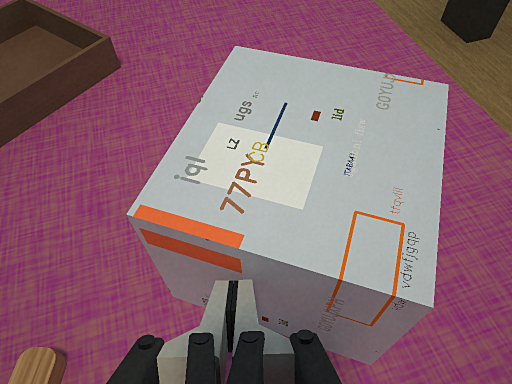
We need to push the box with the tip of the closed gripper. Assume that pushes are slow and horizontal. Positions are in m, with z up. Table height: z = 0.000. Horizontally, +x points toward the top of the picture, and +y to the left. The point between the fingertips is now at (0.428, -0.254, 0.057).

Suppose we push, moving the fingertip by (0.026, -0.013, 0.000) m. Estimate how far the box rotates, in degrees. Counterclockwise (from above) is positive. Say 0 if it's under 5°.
0

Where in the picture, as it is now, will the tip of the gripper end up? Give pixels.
(268, 238)

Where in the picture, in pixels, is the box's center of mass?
(300, 198)

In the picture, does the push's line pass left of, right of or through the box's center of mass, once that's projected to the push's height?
Through it

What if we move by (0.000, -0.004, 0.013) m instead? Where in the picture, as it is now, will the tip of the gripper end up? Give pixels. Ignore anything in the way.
(243, 286)

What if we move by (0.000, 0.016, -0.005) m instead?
(196, 304)

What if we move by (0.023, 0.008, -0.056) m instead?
(227, 294)

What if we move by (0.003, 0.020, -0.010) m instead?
(188, 301)

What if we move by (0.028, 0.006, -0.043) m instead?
(229, 276)

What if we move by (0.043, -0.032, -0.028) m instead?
(303, 236)

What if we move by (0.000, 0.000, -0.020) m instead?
(238, 316)

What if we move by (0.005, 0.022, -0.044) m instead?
(197, 322)
